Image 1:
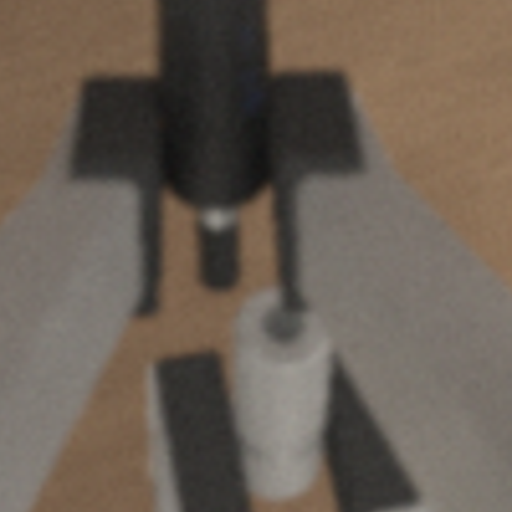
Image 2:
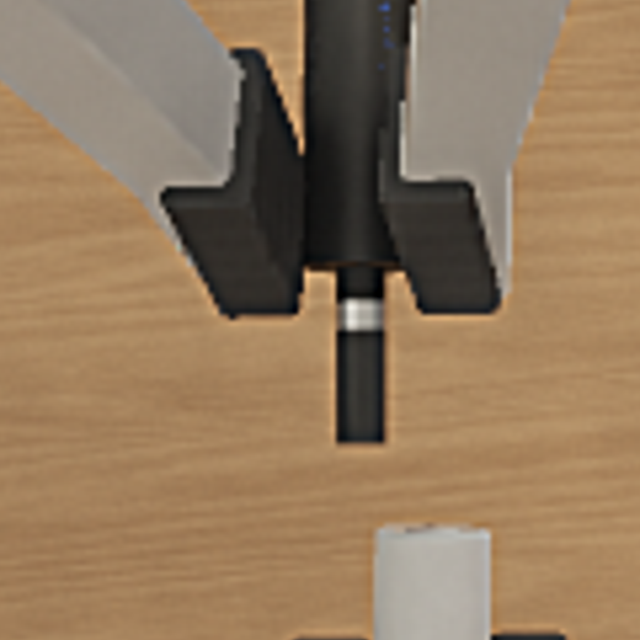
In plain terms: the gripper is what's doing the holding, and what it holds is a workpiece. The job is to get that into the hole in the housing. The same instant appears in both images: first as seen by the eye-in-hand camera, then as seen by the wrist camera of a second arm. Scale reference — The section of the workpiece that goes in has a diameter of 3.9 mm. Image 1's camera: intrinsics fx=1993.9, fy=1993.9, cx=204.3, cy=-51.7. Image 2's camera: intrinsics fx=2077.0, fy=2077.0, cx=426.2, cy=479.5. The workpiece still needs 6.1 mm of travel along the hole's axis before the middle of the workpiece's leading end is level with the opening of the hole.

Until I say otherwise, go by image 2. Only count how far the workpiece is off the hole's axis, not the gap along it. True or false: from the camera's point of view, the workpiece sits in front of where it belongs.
False
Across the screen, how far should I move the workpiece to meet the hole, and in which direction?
5.5 mm to the right
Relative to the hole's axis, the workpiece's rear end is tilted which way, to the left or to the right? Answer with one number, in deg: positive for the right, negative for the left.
-1
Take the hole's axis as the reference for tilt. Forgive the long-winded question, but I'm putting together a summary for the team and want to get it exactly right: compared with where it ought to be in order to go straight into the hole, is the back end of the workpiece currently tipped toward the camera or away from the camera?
Away
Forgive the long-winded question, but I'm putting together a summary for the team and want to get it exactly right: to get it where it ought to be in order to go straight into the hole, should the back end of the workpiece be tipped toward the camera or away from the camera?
Toward
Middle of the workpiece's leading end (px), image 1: [219, 276]
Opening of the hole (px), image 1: [283, 324]
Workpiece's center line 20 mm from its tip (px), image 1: [215, 115]
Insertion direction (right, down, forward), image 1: [-0.01, 0.71, 0.71]
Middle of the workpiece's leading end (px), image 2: [362, 445]
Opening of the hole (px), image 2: [433, 529]
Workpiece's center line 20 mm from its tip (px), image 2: [361, 182]
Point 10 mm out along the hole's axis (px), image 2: [435, 396]
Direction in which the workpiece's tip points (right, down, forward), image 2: [0.00, 1.00, -0.01]
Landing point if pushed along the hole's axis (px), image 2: [361, 525]
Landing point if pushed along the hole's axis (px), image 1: [218, 316]
